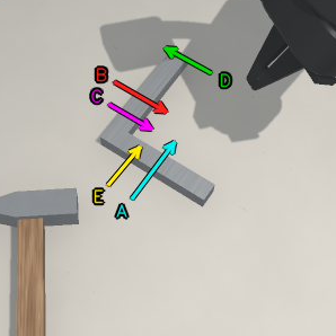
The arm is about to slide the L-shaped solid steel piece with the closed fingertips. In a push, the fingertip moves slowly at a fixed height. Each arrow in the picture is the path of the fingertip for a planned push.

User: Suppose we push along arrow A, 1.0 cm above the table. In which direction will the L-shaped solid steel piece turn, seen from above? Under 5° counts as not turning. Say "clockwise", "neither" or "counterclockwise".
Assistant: counterclockwise
